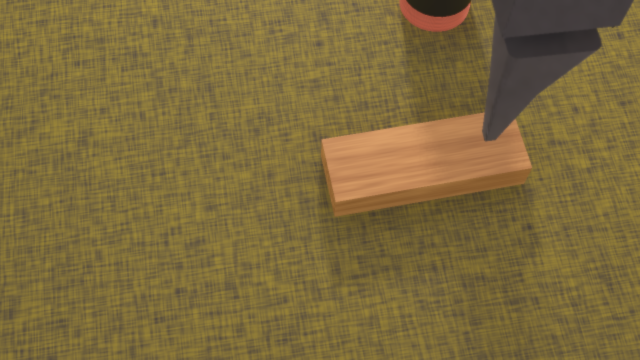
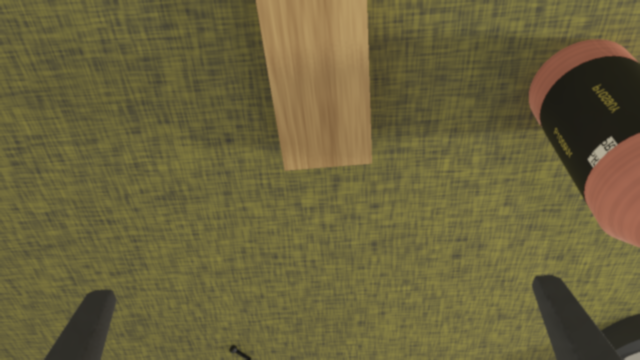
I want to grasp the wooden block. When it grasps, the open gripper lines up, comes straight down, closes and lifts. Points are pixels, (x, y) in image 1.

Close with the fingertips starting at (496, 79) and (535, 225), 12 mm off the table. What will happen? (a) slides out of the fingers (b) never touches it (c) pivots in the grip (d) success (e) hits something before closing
d
